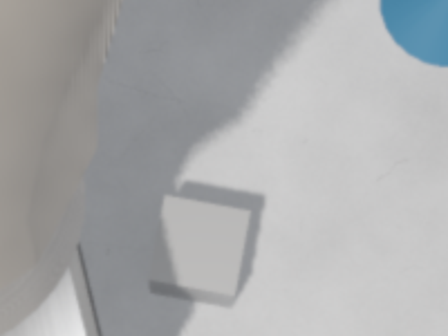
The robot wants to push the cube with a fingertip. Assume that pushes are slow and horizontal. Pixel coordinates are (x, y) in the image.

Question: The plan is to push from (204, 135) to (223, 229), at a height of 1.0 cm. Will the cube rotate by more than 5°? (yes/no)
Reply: yes
